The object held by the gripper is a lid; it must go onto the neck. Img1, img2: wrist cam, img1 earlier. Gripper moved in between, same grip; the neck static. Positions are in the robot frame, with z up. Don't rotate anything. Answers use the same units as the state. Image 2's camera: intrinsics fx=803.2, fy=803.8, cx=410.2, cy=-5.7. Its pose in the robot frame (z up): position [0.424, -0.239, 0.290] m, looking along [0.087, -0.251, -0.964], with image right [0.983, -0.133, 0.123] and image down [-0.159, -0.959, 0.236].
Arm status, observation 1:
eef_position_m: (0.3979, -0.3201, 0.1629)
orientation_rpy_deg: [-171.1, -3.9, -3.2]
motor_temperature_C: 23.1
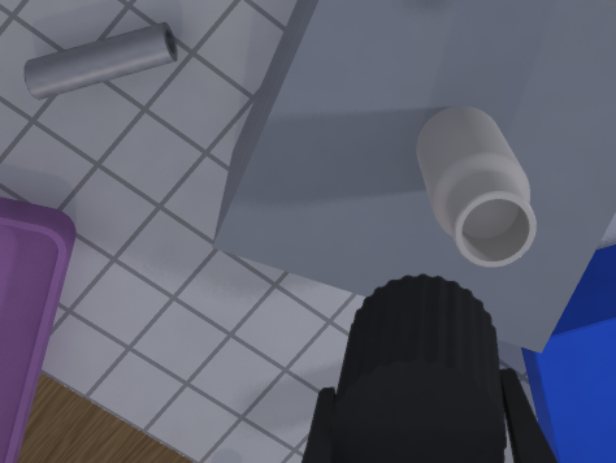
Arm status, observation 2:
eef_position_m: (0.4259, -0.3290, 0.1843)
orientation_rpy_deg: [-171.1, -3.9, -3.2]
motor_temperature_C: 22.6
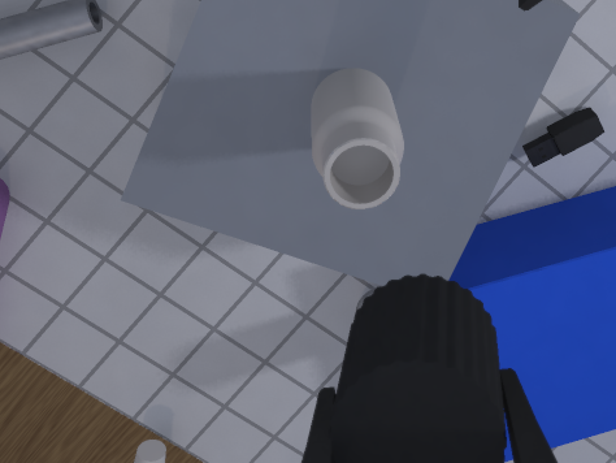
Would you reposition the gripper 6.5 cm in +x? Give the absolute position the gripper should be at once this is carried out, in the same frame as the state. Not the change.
(0.4909, -0.3290, 0.1843)
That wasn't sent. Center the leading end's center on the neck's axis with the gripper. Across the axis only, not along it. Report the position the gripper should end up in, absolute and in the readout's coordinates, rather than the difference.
(0.4197, -0.3284, 0.1843)
